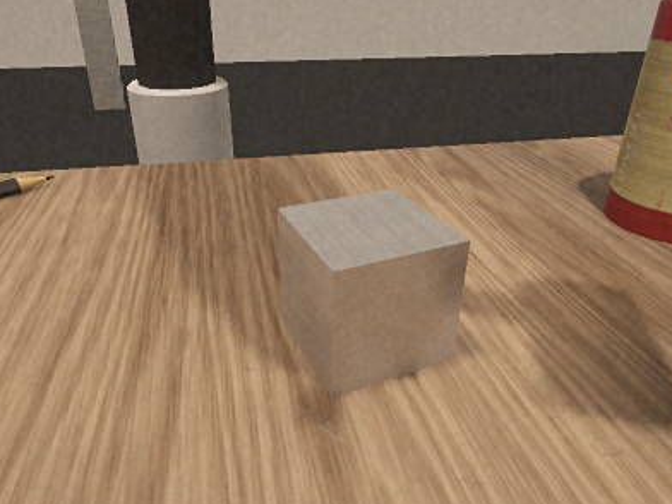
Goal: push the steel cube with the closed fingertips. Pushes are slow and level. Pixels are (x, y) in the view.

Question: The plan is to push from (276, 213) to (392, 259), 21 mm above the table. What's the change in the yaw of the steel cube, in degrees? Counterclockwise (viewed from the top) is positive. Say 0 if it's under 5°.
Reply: -34
